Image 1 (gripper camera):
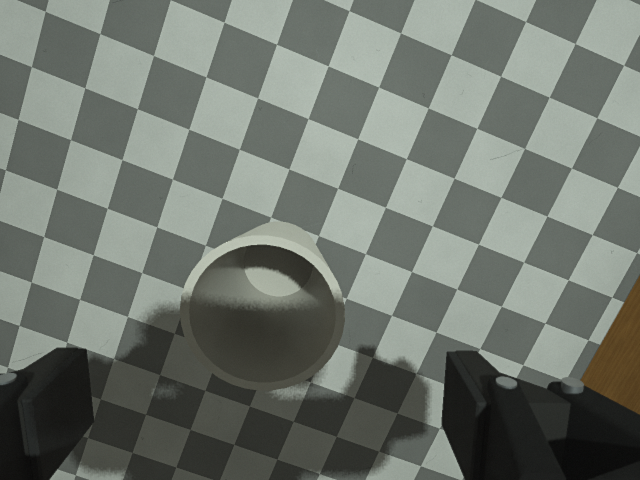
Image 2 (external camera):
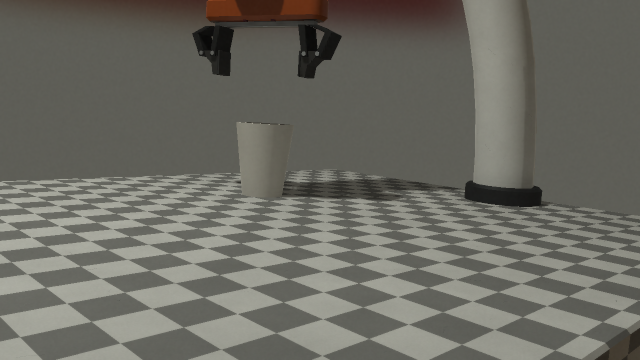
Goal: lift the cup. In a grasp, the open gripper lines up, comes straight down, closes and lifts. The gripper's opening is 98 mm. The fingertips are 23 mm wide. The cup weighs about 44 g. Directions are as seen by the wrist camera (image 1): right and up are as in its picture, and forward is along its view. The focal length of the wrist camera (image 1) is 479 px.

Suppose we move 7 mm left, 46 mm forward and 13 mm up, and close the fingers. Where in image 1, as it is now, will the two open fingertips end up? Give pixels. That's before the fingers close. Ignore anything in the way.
(130, 314) and (393, 316)

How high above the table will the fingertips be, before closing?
82 mm

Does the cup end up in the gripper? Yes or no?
No

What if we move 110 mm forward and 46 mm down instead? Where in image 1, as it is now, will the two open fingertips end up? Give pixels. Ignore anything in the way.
(194, 411) and (387, 412)
